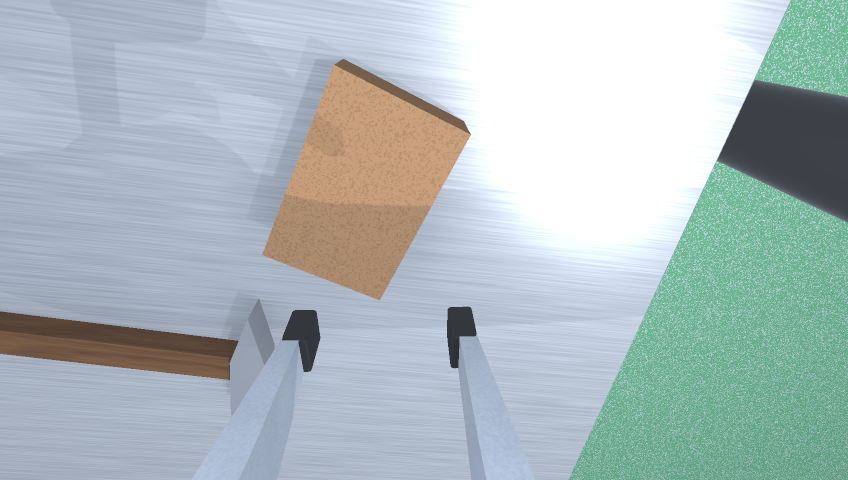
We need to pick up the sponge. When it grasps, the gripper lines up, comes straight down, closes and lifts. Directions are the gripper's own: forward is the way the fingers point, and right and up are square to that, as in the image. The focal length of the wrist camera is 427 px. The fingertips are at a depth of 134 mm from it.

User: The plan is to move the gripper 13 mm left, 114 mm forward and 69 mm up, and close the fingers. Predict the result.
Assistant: It slips out as the fingers close.

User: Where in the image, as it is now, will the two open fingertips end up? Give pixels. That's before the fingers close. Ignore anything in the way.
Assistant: [320, 55] and [404, 55]

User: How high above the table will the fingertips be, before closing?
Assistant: 10 mm

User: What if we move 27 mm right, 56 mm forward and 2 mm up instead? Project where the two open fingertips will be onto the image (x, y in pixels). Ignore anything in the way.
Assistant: [407, 235] and [500, 233]

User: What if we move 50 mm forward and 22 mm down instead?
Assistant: [346, 291] and [437, 289]

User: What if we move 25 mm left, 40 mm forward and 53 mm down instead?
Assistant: [294, 362] and [382, 360]

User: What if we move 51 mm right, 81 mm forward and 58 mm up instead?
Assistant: [462, 89] and [556, 88]
